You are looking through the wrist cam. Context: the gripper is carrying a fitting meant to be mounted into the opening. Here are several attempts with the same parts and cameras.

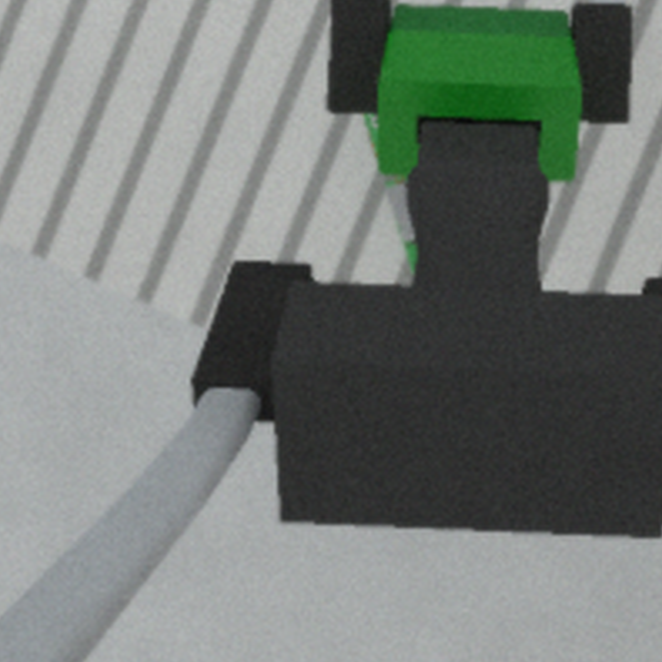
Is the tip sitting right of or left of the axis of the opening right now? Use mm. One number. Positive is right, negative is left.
0.0

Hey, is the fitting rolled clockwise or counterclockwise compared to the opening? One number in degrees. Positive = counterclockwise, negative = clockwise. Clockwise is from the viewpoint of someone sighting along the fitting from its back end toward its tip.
0

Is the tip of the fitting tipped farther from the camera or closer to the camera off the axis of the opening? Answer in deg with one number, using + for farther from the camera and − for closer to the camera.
0

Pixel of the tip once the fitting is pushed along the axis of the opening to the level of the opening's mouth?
(478, 132)

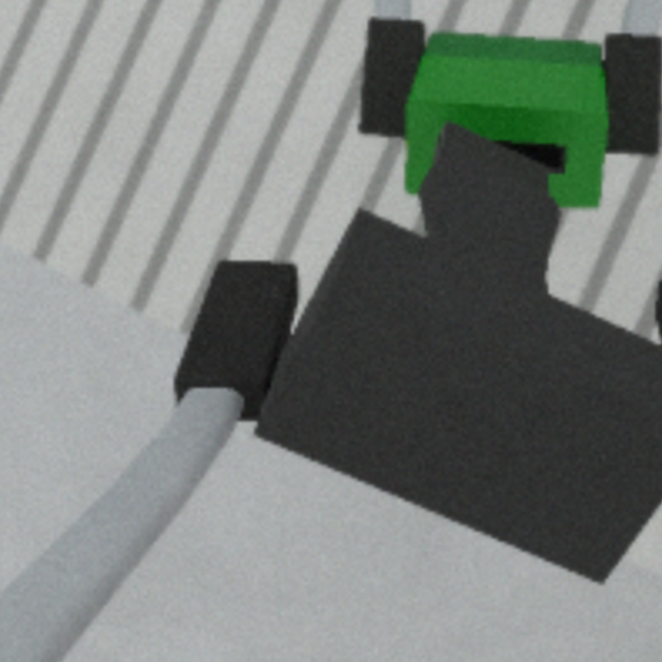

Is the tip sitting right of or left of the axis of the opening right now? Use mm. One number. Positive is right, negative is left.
-2.1

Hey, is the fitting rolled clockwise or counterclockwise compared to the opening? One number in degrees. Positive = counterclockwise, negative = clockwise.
-24

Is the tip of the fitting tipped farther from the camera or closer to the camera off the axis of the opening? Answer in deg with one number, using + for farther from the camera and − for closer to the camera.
2

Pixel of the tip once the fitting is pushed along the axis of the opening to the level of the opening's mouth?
(492, 150)

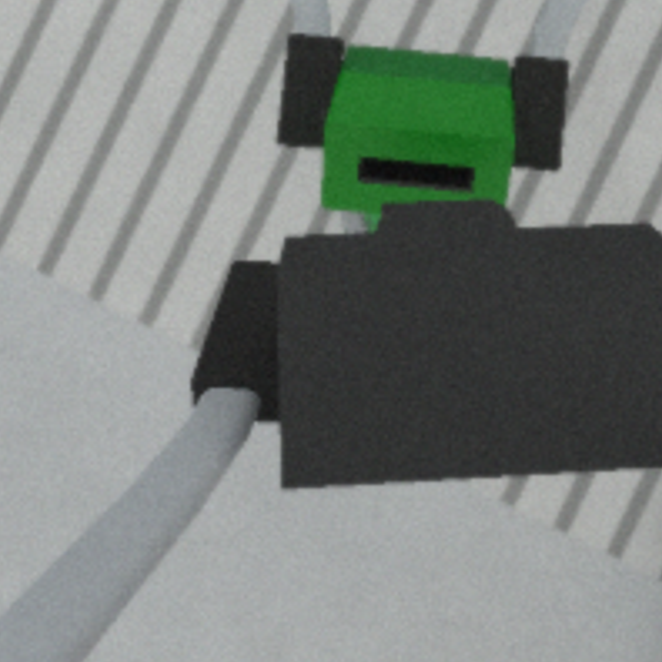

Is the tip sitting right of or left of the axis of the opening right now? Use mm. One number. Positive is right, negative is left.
4.4

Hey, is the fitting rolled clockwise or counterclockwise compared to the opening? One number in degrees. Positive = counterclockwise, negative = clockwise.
5

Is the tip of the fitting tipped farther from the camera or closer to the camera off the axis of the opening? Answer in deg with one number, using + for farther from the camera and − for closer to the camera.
21

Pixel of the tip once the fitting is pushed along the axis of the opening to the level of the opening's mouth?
(439, 178)

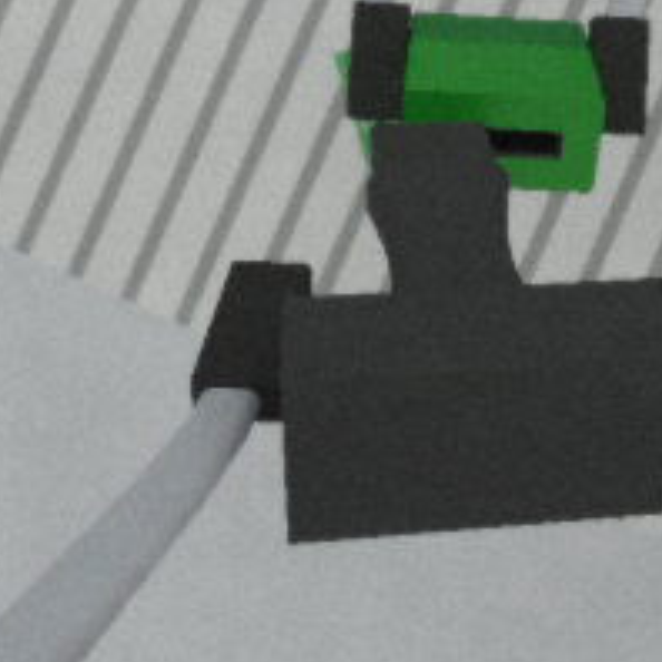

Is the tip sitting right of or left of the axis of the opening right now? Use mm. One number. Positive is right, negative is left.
-13.0

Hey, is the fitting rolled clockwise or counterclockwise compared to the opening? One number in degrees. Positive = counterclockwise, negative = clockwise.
2

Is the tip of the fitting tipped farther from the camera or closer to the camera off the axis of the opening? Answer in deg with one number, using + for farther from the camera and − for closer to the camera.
0

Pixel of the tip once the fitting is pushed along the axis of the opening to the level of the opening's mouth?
(426, 128)

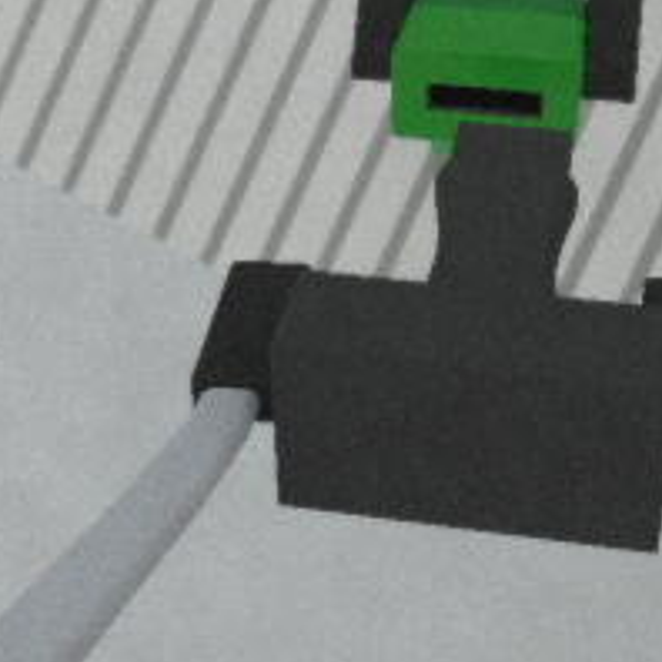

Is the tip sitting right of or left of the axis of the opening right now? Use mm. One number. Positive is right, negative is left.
6.4

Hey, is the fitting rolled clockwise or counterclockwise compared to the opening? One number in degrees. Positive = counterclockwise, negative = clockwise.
0

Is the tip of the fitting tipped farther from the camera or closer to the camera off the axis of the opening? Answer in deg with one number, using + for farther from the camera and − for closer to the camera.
0

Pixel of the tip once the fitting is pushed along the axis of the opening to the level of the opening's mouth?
(520, 100)

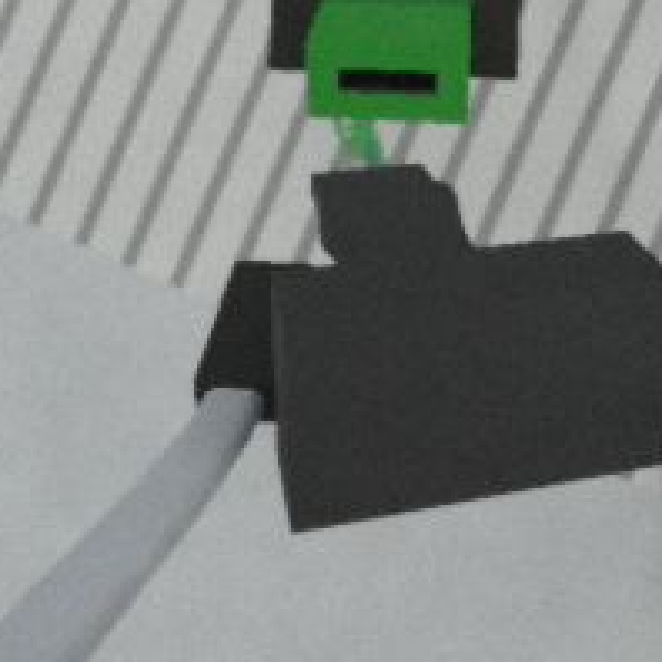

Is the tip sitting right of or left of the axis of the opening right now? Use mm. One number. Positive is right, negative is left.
-0.5

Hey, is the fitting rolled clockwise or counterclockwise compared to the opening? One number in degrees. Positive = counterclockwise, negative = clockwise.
0

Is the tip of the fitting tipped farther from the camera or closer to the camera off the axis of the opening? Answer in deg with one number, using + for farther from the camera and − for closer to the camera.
14

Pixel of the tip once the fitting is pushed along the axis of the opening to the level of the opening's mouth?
(387, 69)

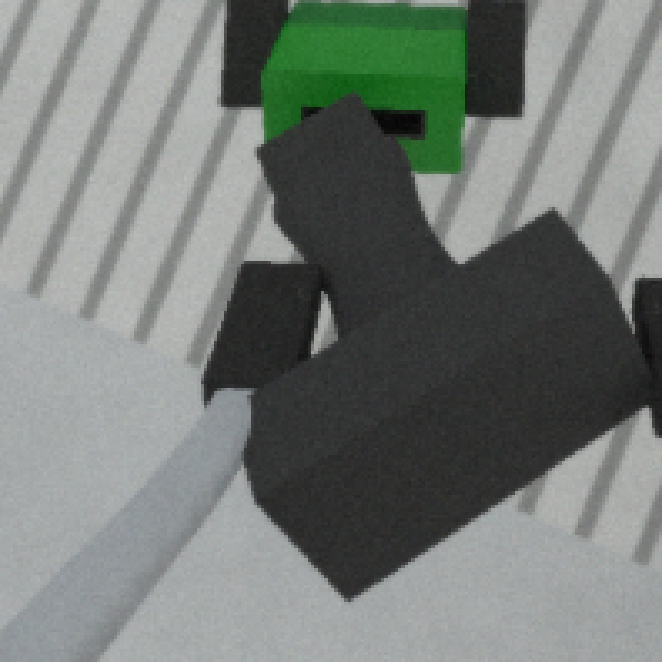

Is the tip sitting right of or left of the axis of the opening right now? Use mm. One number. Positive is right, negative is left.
-8.7

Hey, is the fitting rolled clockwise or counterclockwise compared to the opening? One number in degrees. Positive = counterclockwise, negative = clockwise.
25

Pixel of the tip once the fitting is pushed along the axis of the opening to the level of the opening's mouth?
(313, 116)

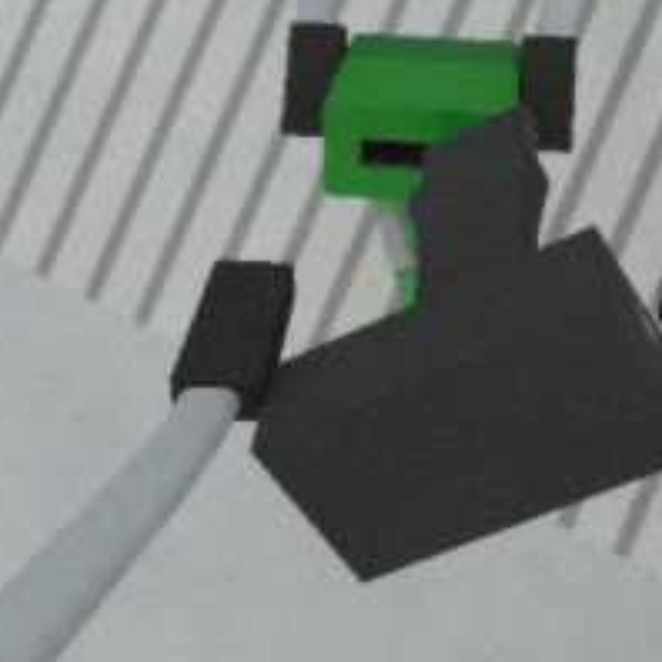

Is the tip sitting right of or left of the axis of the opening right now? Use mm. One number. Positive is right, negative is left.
9.9

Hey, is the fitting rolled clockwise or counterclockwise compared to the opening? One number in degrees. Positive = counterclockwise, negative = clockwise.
31

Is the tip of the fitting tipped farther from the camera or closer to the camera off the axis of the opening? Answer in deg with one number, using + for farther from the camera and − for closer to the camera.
-2

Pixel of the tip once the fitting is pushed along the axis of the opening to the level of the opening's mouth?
(479, 121)
